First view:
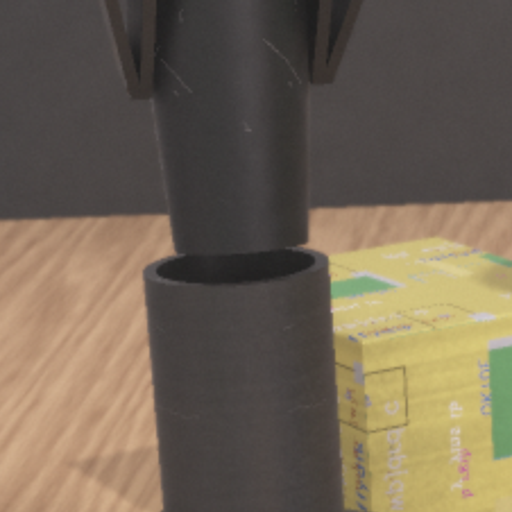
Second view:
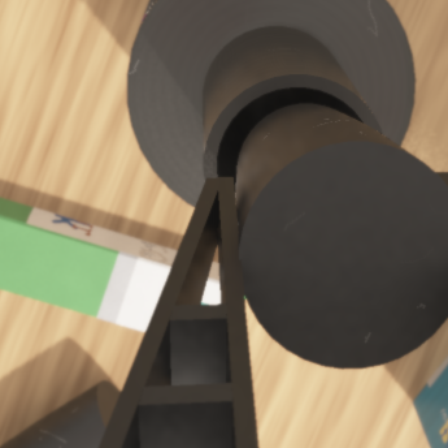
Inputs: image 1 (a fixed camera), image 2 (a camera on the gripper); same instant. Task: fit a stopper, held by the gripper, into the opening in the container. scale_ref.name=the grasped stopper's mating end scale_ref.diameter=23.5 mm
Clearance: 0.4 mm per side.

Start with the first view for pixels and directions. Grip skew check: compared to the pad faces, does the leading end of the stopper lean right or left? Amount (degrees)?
0°

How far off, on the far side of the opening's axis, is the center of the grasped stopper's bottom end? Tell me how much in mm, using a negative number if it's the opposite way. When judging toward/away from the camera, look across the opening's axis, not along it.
0.1

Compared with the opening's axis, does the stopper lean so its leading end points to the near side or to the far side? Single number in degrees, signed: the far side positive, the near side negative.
-6

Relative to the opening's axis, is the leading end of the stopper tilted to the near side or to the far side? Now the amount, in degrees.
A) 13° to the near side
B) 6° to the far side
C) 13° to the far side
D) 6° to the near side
D

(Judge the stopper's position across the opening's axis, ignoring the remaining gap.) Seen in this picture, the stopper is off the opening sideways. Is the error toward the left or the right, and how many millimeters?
Toward the right, 1.1 mm

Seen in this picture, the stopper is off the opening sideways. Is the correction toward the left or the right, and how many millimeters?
Toward the left, 1.1 mm
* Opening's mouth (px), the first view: (235, 265)
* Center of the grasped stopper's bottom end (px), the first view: (241, 246)
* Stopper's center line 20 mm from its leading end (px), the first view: (231, 111)
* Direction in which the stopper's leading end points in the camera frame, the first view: [0.07, 0.97, 0.25]
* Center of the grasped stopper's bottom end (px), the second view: (305, 171)
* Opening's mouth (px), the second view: (295, 164)
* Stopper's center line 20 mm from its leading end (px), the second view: (324, 205)
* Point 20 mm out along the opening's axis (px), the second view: (310, 211)
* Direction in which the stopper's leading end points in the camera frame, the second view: [-0.09, -0.09, 0.99]
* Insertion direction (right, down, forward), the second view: [-0.07, -0.19, 0.98]
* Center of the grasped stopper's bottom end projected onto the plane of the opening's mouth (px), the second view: (303, 165)
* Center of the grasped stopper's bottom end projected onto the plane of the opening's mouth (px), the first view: (243, 264)

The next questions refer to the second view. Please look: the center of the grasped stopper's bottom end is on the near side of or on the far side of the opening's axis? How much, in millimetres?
Far side, 0.5 mm

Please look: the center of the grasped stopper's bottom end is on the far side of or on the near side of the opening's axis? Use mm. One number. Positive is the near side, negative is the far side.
-0.5
